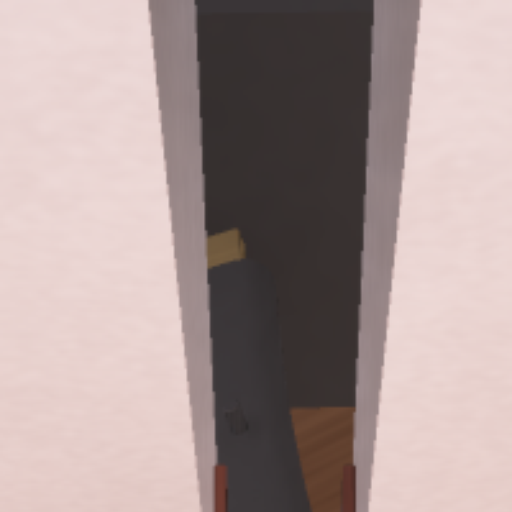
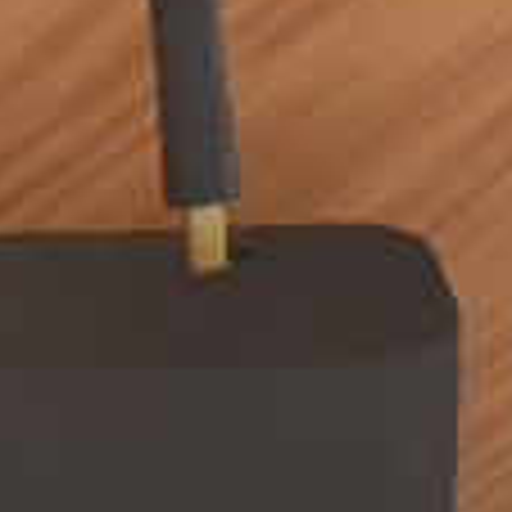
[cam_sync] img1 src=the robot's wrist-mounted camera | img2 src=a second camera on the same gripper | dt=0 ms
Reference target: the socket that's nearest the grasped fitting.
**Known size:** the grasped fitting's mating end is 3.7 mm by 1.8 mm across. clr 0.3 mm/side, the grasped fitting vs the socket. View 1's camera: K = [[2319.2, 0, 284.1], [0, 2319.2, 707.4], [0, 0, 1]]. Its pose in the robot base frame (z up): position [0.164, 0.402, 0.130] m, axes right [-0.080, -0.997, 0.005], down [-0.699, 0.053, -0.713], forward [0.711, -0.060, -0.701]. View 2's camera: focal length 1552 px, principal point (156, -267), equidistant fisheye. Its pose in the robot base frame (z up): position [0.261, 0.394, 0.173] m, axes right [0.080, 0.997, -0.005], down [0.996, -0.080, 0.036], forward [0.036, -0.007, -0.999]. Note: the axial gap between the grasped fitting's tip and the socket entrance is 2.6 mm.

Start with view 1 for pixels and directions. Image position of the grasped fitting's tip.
(219, 243)
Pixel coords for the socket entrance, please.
(190, 326)
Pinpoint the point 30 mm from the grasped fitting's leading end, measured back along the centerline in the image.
(250, 457)
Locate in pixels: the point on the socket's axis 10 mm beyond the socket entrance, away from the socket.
(190, 399)
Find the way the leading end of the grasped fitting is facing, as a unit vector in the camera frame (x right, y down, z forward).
[-0.09, -0.65, 0.76]
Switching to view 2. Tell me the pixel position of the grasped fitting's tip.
(208, 266)
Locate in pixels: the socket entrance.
(231, 254)
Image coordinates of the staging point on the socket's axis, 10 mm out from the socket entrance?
(228, 166)
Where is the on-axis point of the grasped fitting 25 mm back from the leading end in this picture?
(186, 31)
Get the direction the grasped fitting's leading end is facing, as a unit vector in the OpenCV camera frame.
[0.09, 0.99, 0.11]
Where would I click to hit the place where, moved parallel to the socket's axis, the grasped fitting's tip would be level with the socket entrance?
(209, 290)
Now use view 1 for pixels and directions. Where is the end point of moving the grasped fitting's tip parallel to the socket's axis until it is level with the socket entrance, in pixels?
(219, 225)
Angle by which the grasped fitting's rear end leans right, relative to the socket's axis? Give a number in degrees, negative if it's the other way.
3
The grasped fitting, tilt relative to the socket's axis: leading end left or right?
left
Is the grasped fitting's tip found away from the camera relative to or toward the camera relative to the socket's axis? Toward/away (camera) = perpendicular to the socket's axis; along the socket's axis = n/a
toward
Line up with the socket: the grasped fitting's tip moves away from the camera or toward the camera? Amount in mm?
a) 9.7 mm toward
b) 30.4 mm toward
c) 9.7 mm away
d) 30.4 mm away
c
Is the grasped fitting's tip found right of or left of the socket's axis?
right
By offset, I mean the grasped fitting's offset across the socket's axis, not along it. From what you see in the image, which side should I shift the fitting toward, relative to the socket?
The left
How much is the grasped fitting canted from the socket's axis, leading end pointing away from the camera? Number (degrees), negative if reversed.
4
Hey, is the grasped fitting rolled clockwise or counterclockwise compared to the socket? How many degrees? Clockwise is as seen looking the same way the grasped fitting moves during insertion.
counterclockwise, 17°
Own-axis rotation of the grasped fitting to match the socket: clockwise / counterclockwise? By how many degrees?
clockwise, 17°
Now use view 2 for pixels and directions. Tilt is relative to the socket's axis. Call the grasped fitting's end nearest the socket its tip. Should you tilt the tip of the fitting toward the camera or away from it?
toward
